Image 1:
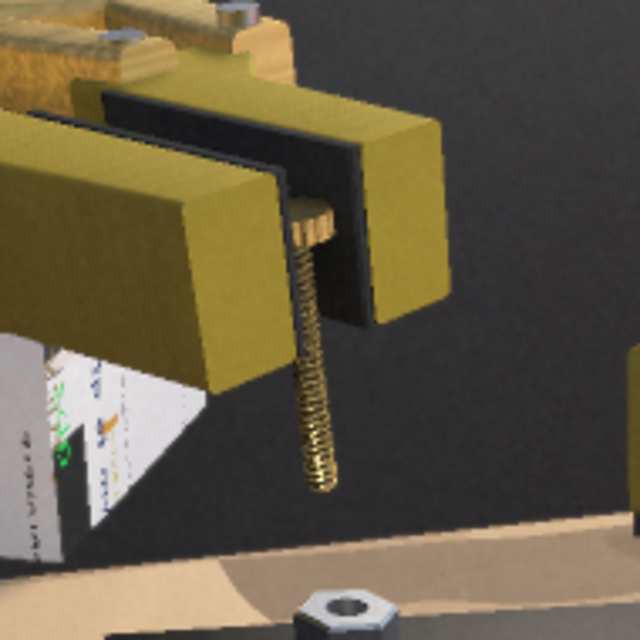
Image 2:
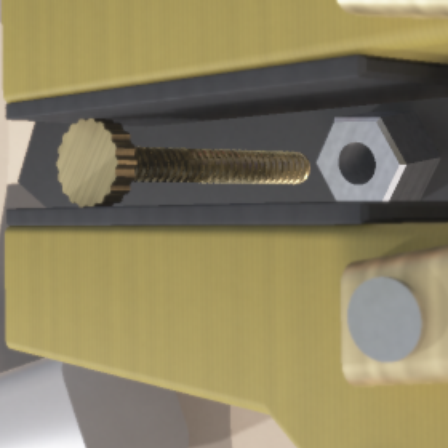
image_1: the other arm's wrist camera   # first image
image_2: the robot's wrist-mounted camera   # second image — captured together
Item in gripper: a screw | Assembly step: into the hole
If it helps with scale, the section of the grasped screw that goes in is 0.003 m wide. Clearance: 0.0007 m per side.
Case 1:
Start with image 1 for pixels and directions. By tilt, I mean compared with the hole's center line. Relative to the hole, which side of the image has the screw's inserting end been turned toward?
Right

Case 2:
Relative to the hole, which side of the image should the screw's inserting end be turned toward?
Left

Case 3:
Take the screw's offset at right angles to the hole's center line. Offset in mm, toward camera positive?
-1 mm

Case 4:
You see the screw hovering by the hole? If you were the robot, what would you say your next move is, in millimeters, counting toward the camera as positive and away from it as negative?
+1 mm

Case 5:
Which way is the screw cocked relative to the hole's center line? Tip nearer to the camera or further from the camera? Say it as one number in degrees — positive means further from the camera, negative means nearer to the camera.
6

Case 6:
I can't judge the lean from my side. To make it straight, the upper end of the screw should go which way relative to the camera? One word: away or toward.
away

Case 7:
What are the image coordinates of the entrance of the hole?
(346, 607)

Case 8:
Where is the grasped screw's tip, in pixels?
(321, 485)

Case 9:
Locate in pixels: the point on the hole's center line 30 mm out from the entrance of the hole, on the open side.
(348, 296)

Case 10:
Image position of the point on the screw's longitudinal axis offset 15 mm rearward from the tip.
(304, 331)

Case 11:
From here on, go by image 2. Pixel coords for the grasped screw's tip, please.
(298, 168)

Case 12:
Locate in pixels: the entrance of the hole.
(356, 163)

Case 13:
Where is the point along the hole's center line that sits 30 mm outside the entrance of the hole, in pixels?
(138, 206)

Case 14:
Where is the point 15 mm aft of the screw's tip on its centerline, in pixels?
(181, 165)

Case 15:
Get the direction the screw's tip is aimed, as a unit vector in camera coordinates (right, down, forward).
[0.82, 0.00, 0.57]

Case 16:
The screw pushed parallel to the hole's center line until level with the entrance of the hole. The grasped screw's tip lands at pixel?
(377, 152)

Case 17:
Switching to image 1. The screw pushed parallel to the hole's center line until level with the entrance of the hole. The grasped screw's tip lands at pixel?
(322, 602)

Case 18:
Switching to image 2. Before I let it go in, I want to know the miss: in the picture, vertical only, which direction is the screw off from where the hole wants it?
Up

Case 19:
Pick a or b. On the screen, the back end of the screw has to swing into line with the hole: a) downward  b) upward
a

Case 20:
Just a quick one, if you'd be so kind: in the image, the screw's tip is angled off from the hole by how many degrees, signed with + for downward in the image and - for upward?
+8°
